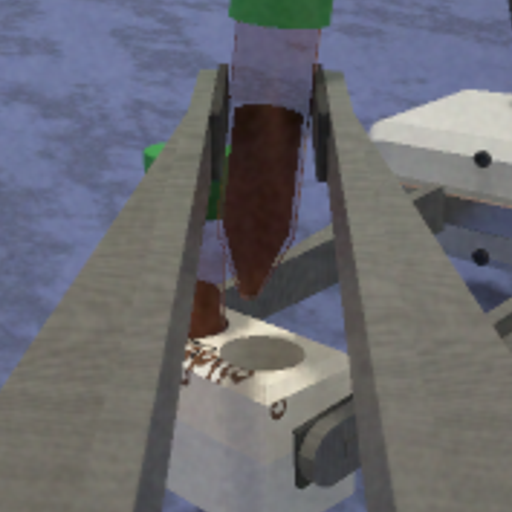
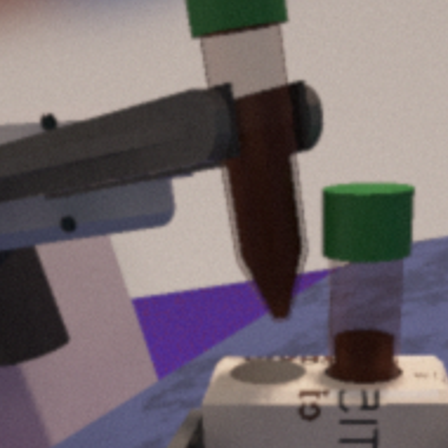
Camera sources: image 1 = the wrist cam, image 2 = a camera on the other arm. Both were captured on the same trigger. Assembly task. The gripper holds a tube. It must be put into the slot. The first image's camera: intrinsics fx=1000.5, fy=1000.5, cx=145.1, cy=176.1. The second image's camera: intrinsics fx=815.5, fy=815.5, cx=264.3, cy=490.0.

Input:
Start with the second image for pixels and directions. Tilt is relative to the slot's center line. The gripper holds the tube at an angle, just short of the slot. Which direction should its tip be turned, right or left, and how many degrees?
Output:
Left, 7 degrees
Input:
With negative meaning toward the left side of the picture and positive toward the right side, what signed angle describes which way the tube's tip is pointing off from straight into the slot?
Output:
+7°
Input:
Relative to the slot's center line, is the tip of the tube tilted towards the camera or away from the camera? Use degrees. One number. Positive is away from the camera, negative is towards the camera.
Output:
0
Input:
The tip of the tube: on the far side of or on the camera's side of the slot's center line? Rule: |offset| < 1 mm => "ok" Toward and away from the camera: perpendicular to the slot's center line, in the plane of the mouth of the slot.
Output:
ok
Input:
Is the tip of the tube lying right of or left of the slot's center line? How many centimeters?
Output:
0.3 cm right
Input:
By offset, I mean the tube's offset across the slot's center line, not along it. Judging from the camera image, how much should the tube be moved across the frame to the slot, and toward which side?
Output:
3 mm toward the left
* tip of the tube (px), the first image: x=248, y=296
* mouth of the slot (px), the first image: x=261, y=352
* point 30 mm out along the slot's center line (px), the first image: x=264, y=192
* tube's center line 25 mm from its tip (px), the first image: x=263, y=164
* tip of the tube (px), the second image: x=281, y=320
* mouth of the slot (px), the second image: x=267, y=371
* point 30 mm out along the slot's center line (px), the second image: x=263, y=215
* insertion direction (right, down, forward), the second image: [0.03, 0.89, 0.45]
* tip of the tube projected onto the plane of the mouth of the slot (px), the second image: x=282, y=370
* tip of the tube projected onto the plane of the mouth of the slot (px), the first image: x=247, y=348
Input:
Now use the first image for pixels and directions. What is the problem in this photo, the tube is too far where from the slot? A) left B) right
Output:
A
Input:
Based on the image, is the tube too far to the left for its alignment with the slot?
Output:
Yes
